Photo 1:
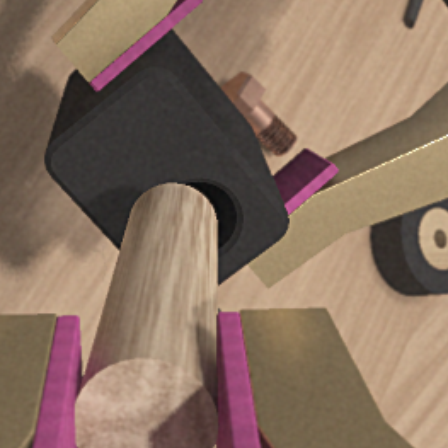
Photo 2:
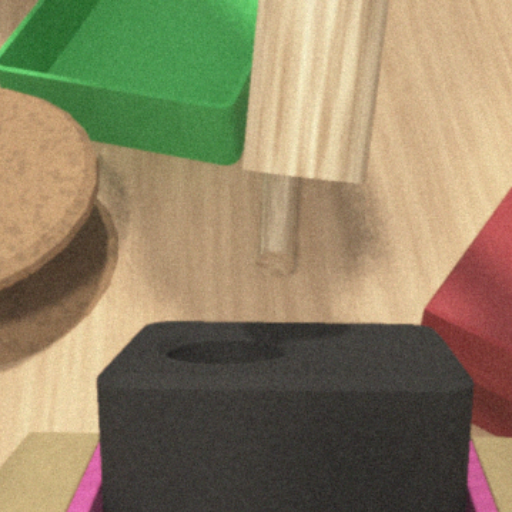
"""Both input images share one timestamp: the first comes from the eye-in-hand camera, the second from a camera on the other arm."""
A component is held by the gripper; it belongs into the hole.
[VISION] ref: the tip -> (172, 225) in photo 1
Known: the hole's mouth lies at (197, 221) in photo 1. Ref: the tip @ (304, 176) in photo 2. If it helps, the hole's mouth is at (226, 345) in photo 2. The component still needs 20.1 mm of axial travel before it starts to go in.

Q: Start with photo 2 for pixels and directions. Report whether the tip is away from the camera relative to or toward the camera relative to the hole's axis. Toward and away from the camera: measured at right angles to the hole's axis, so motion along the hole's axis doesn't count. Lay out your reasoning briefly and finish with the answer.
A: Photo 2: tip at (304, 176), hole at (226, 345)
Photo 1: tip at (172, 225), hole at (197, 221)
Let g be the gap along the axis, d the offset away from photo 2's camera, and s the offset to the right in photo 2
s ≈ 9.1 mm
In photo 2 it looks 19.1 mm out along the axis: 0.97 g + 0.24 d - 0.01 s = 19.1
In photo 1 it looks -4.0 mm across the axis (right is positive): -0.84 d - 0.54 s = -4.0
Solving: g = 20.1 mm, d = -1.1 mm
=> Toward
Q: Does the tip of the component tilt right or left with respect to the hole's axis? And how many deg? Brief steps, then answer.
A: Tip at (304, 176)
10 mm back along its center line: (314, 84)
If it were straight, that would be at (305, 84)
The difference has a component of 9.4 px right
At about 9.02 px/mm, that's 9.4 / 9.02 = 1.0 mm
Its rear end leans asin(1.0 / 10) = 6° that way, so its tip points left
=> 6 degrees left
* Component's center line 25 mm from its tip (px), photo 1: (164, 285)
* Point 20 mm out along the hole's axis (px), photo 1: (205, 267)
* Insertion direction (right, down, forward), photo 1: [-0.07, -0.33, 0.94]
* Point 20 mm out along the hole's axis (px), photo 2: (224, 175)
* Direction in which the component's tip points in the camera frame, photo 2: [-0.11, 0.97, 0.22]
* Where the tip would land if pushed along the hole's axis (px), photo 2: (302, 347)
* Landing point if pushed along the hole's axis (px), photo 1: (168, 183)
